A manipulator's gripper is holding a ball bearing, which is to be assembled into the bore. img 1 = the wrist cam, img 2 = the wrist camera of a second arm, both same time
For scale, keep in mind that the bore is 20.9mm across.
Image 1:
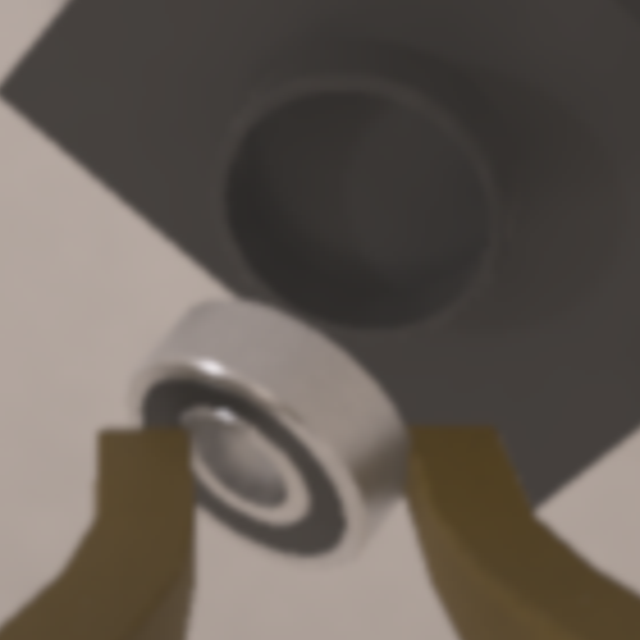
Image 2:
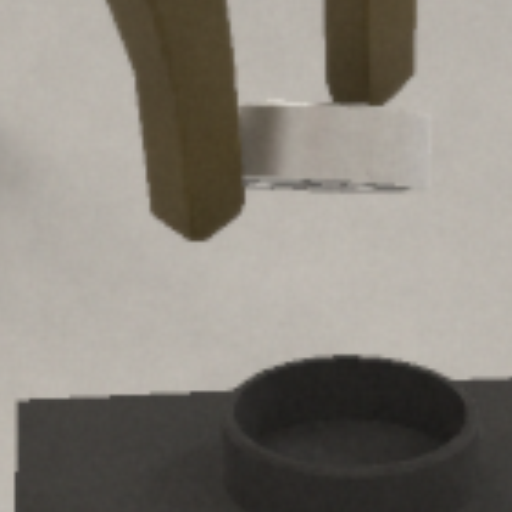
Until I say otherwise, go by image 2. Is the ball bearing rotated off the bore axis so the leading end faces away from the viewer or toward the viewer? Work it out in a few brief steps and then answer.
If it were straight, the ball bearing would be seen about 68° from end-on
It's seen about 93° from end-on
Its back end leans 93 - 68 = 25° away from the viewer, so its leading end points toward the viewer
Answer: Toward
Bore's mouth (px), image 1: (355, 213)
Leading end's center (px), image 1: (291, 407)
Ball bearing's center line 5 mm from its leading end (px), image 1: (252, 455)
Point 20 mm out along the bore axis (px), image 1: (288, 349)
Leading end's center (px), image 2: (312, 185)
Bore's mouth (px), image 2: (350, 410)
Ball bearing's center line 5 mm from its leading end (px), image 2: (314, 128)
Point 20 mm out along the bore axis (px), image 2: (352, 203)
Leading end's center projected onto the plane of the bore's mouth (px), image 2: (311, 394)
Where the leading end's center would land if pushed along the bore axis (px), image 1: (358, 265)
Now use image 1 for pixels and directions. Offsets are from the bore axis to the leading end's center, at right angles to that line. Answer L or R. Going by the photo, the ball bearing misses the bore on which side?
R
